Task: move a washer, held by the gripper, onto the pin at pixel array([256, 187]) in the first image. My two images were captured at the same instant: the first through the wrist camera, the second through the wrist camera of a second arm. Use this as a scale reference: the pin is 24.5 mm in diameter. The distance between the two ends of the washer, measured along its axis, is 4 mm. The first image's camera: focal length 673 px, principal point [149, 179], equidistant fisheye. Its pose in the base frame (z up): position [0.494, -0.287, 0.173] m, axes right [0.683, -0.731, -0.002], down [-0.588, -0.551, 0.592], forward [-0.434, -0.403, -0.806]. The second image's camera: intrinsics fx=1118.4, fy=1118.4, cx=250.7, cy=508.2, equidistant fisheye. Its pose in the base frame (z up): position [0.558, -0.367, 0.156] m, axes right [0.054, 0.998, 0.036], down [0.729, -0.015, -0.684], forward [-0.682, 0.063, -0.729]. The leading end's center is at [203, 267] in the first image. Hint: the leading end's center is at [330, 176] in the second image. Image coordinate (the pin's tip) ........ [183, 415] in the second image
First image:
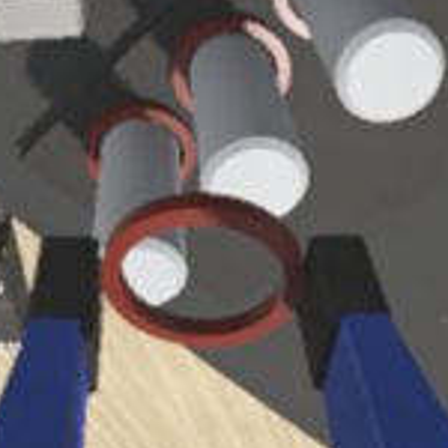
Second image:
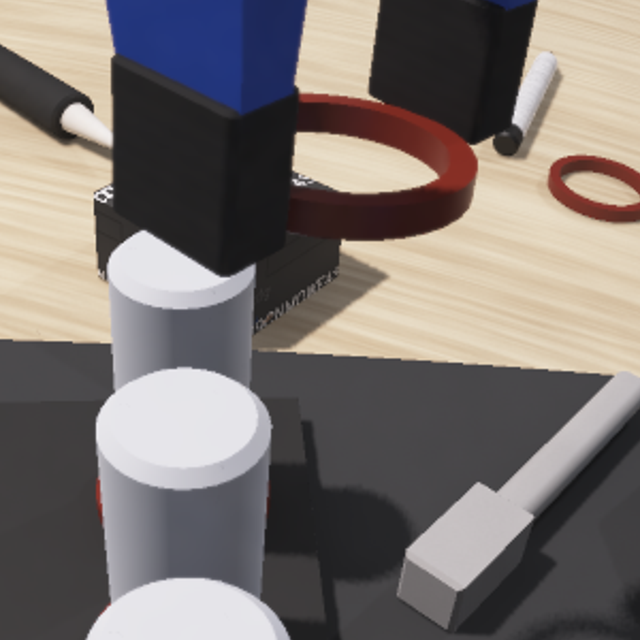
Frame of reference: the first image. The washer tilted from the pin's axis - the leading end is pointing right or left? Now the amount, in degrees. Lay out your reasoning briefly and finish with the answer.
Leading end at [203, 267]
10 mm back along its center line: [200, 311]
If it were straight, that would be at [206, 309]
The difference has a component of 6.1 px left
At about 6.18 px/mm, that's 6.1 / 6.18 = 1.0 mm
Its tail end leans asin(1.0 / 10) = 6° that way, so its leading end points right
Answer: right, 6°
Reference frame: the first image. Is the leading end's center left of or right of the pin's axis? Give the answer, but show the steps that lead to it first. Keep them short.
Leading end at [203, 267], pin at [256, 187]
Gap along the axis ≈ 36.3 mm
Pushed straight on, it lands at [192, 149]
Its miss has a component of 56.9 px left
Scale that way ≈ 4.54 px/mm
Offset = 56.9 / 4.54 = 12.5 mm
Answer: left
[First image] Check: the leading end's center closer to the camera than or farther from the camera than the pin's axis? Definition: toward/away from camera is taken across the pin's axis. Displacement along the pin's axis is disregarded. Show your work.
The first image: leading end at [203, 267], pin at [256, 187]
The second image: leading end at [330, 176], pin at [183, 415]
Let g be the gap along the axis, d the offset away from the first image's camera, and s the offset to the right in the first image
s ≈ -12.5 mm
In the first image it looks 11.6 mm out along the axis: 0.61 g + 0.79 d + 0.05 s = 11.6
In the second image it looks 17.6 mm across the axis (right is positive): -0.81 d - 0.58 s = 17.6
Solving: g = 36.6 mm, d = -12.8 mm
Answer: closer
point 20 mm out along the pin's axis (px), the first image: [268, 246]
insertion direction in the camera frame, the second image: [-0.04, 0.68, 0.73]
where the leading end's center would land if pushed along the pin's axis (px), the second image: [309, 401]
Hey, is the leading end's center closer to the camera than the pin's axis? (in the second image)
no
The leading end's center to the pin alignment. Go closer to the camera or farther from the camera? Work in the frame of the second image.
closer
